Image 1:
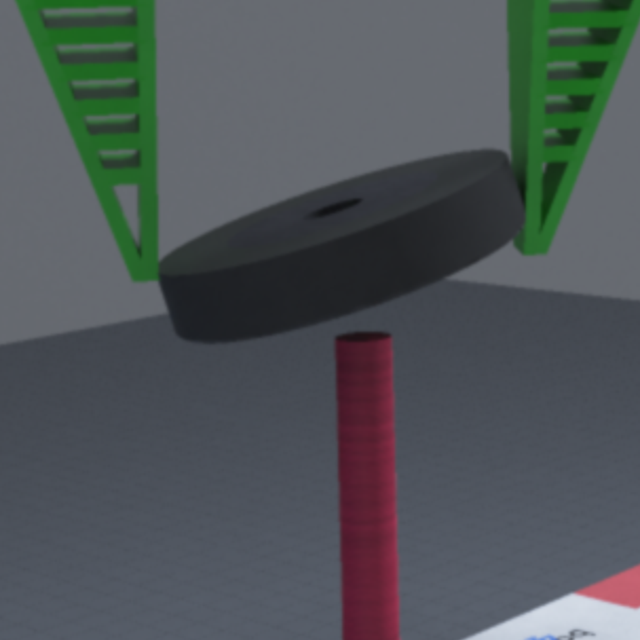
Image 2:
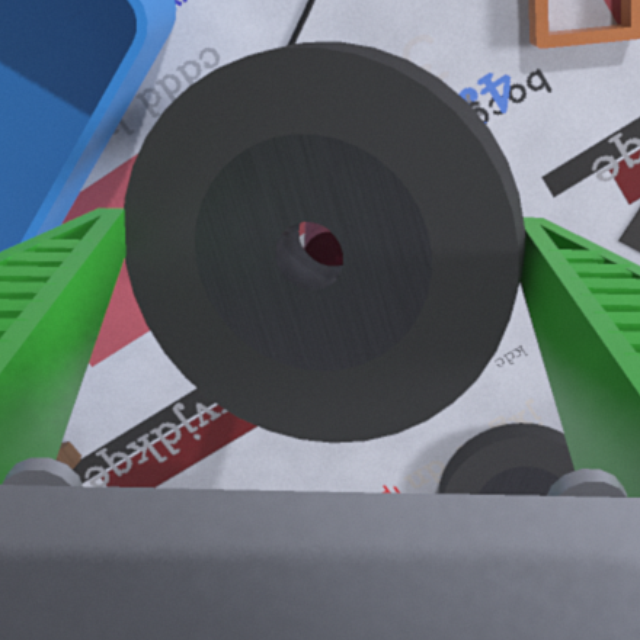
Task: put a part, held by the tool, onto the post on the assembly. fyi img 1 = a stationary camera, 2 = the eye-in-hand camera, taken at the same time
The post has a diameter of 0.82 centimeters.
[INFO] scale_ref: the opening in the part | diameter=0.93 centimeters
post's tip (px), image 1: (363, 336)
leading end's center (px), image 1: (354, 275)
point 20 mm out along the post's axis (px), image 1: (359, 198)
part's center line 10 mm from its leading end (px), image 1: (333, 211)
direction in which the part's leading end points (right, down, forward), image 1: [0.29, 0.95, 0.08]
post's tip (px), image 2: (330, 257)
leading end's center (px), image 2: (330, 235)
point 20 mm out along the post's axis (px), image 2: (331, 305)
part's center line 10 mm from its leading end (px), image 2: (310, 255)
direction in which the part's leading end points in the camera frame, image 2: [0.28, -0.27, 0.92]
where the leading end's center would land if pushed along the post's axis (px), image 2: (330, 219)
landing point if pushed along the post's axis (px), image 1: (355, 329)

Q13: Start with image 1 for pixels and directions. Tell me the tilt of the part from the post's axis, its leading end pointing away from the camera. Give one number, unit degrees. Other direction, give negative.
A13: 2.3

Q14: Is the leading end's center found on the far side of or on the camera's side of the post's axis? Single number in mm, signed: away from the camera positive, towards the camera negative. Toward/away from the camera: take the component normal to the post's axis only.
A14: 6

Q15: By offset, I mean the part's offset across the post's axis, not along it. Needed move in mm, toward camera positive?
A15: 6 mm

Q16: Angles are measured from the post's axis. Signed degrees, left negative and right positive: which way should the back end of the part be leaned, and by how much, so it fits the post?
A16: +15.8°

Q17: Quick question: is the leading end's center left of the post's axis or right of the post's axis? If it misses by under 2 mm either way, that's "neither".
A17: neither
